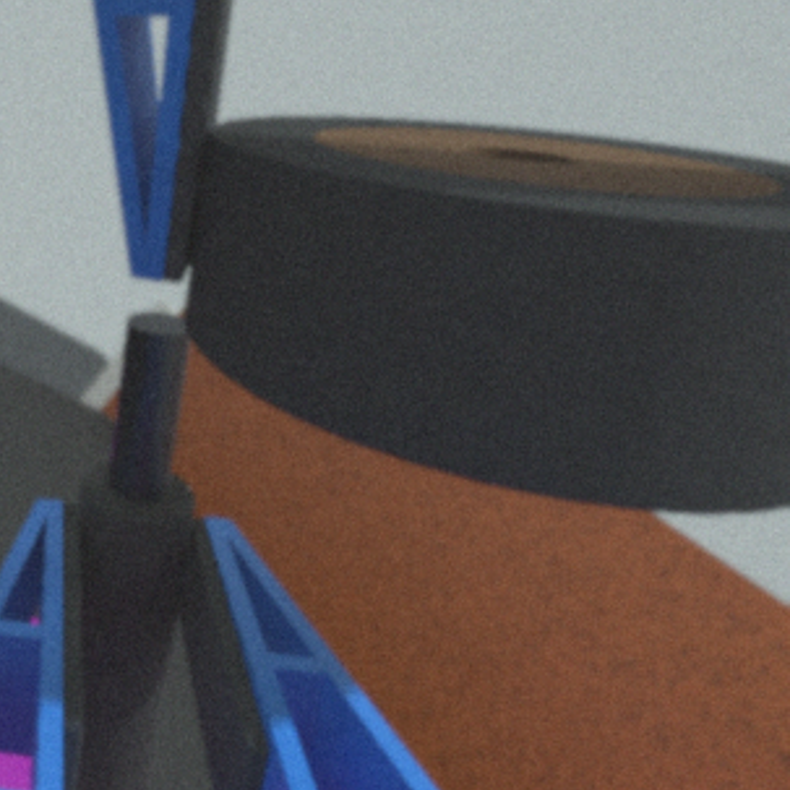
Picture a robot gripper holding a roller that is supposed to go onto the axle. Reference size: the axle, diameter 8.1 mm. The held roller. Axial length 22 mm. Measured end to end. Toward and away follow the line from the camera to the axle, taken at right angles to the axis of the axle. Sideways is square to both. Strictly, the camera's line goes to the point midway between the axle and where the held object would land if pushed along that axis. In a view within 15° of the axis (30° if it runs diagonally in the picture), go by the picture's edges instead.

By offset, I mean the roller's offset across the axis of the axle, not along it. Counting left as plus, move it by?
32.9 mm
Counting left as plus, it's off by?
-32.9 mm
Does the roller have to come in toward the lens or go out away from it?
out
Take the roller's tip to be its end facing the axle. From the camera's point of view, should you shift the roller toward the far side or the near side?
The far side
